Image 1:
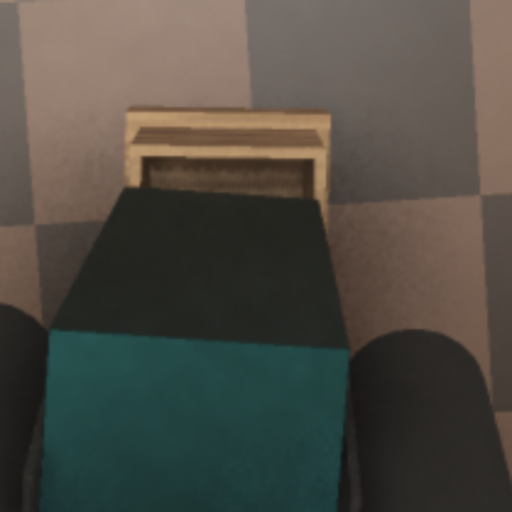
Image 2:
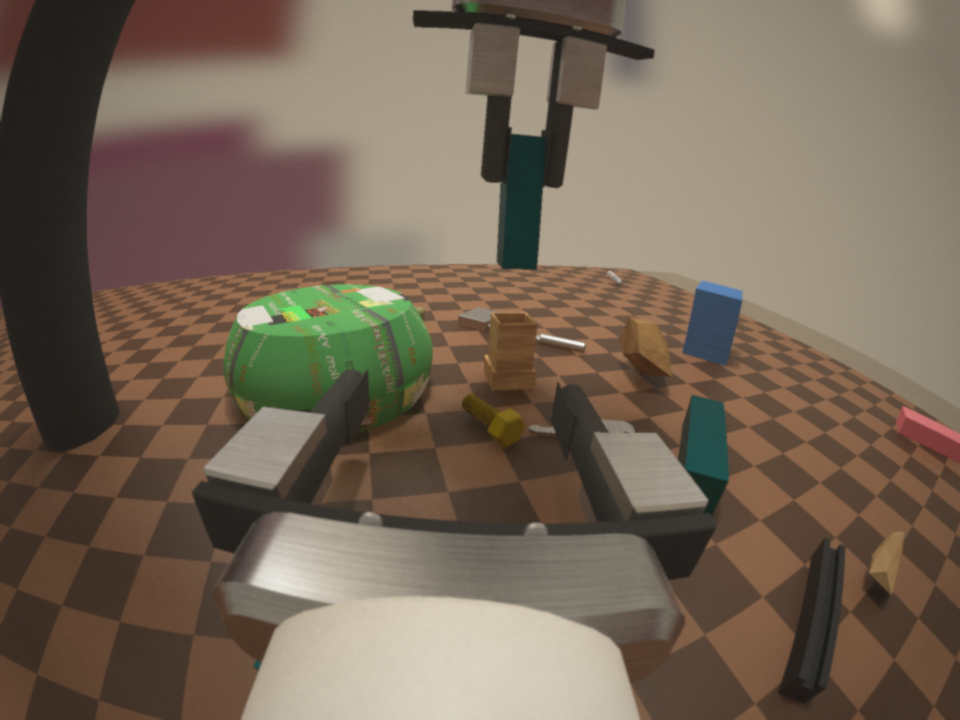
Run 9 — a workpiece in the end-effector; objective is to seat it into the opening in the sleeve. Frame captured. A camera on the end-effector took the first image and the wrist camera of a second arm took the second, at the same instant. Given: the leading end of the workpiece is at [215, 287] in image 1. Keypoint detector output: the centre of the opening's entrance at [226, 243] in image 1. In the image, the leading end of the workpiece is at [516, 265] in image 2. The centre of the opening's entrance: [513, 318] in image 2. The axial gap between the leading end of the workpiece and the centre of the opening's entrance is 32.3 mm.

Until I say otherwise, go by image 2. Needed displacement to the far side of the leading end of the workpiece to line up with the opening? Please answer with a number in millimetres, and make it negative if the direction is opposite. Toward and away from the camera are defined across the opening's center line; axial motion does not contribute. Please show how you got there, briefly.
Tip at [516, 265], opening at [513, 318]
Gap along the axis ≈ 32.3 mm
Pushed straight in, it lands at [511, 318]
Its miss has a component of 0.4 px to the near side
Scale that way ≈ 0.49 px/mm
Offset = 0.4 / 0.49 = 0.8 mm
Final answer: 0.8
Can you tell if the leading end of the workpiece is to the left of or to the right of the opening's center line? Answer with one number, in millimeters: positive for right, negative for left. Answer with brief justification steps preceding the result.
Tip at [516, 265], opening at [513, 318]
Gap along the axis ≈ 32.3 mm
Pushed straight in, it lands at [511, 318]
Its miss has a component of 1.6 px left
Scale that way ≈ 1.64 px/mm
Offset = 1.6 / 1.64 = 1.0 mm
Final answer: -1.0
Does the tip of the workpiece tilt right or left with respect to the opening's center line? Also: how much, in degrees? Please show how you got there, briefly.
Tip at [516, 265]
50 mm back along its center line: [521, 180]
If it were straight, that would be at [522, 180]
The difference has a component of 0.8 px left
At about 1.78 px/mm, that's 0.8 / 1.78 = 0.4 mm
Its tail end leans asin(0.4 / 50) = 0° that way
Final answer: 0°
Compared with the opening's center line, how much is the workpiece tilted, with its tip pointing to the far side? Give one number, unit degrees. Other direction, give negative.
2
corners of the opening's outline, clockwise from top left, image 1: [140, 155], [314, 158], [311, 329], [138, 327]
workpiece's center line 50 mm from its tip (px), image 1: [200, 398]
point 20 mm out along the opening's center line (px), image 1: [226, 266]
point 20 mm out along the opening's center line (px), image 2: [516, 286]
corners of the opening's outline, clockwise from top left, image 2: [493, 313], [524, 313], [535, 323], [500, 323]
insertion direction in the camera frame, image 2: [-0.05, 0.92, 0.38]
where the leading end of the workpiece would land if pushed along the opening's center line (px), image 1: [216, 246]
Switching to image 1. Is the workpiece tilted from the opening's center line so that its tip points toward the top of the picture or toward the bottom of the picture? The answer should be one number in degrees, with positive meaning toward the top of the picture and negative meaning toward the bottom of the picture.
1
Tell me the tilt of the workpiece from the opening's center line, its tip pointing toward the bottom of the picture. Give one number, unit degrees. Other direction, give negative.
-1
